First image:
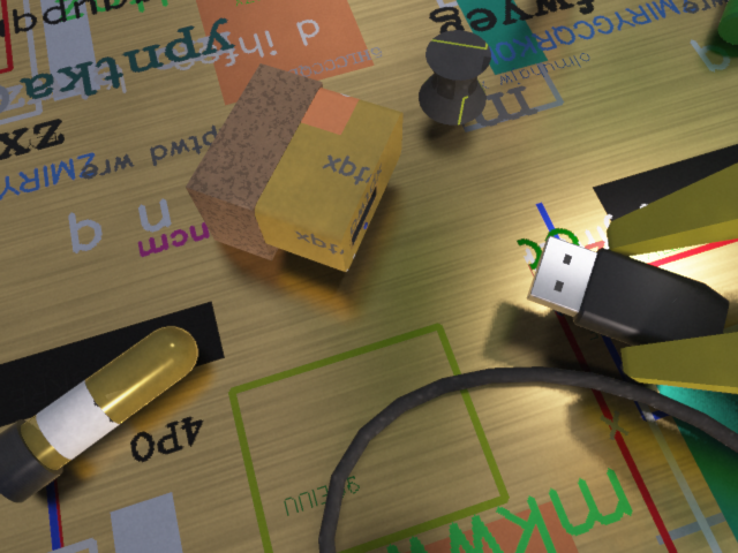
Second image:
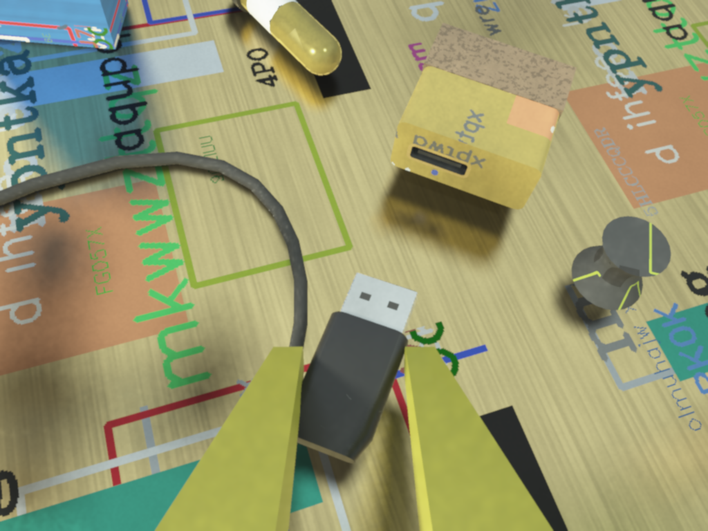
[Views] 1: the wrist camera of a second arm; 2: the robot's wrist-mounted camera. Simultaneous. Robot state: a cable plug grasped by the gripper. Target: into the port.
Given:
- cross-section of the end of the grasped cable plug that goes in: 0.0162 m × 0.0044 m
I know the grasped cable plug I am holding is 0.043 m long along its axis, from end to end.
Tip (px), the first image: [537, 267]
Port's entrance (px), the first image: [364, 215]
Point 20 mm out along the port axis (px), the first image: [437, 240]
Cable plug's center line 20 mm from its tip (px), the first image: [619, 296]
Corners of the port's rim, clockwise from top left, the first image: [376, 184], [376, 194], [352, 247], [351, 238]
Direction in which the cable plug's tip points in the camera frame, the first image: [-0.93, -0.35, 0.13]
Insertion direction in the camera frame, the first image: [-0.93, -0.33, 0.18]
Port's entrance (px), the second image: [438, 160]
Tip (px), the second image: [386, 285]
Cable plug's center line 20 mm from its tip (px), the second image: [358, 357]
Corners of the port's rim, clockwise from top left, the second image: [412, 145], [468, 165], [464, 176], [409, 156]
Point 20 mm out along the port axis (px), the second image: [416, 215]
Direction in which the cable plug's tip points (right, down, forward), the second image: [0.36, -0.83, 0.42]
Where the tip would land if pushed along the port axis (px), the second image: [441, 153]
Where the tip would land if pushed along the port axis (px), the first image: [363, 208]
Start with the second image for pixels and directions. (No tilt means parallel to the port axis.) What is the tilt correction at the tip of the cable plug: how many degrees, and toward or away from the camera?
3° away from the camera
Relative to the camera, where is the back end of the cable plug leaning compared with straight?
Away from the camera
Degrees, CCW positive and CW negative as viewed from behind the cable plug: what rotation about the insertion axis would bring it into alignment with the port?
-6°
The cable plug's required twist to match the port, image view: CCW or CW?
CW
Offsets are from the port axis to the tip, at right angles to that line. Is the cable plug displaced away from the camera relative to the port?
No
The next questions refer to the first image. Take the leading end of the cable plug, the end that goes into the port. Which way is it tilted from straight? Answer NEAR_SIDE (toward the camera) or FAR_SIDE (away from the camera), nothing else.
NEAR_SIDE
